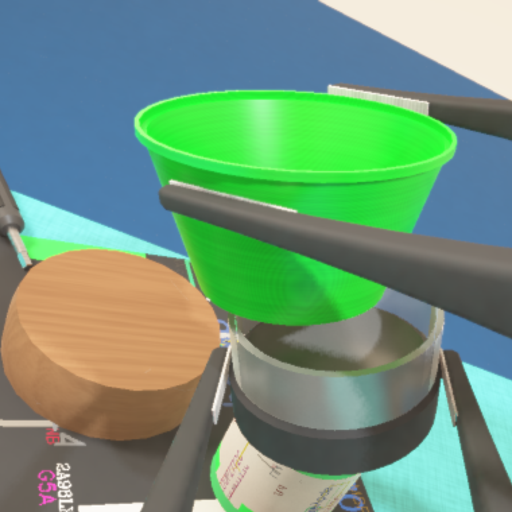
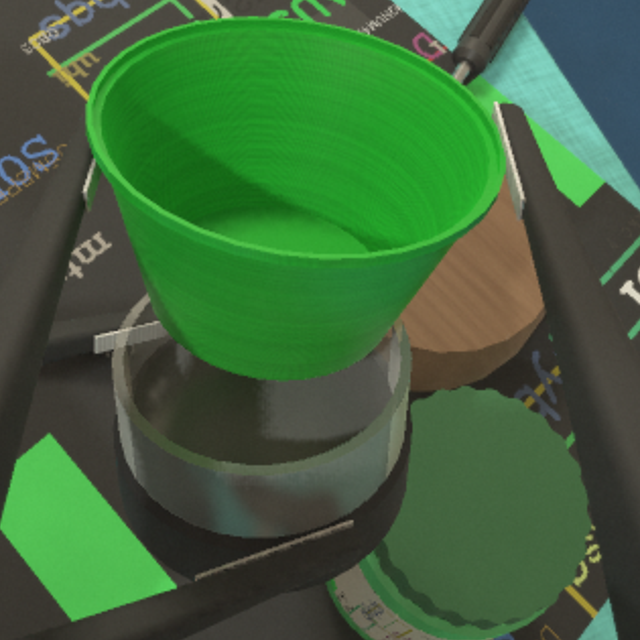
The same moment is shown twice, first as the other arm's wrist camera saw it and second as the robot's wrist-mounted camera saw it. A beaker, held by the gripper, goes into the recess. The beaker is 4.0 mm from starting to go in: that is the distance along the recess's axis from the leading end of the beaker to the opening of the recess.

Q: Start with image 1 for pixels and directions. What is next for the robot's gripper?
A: Tilt the beaker's rear end 3 degrees left and 6 degrees closer to the camera, pivoting on its leading end. Shift the beaker 12 mm right and 8 mm closer to the camera. Then guide it straight in.
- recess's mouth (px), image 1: (336, 307)
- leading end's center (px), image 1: (292, 279)
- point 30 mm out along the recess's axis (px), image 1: (337, 204)
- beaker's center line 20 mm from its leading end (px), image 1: (295, 209)
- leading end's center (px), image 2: (271, 284)
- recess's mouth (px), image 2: (262, 349)
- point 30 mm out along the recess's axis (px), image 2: (261, 230)
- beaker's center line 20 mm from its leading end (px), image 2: (284, 208)
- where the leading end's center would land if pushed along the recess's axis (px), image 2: (271, 299)
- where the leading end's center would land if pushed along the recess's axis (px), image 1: (293, 291)
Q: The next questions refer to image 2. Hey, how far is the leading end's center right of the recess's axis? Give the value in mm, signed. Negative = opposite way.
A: 2
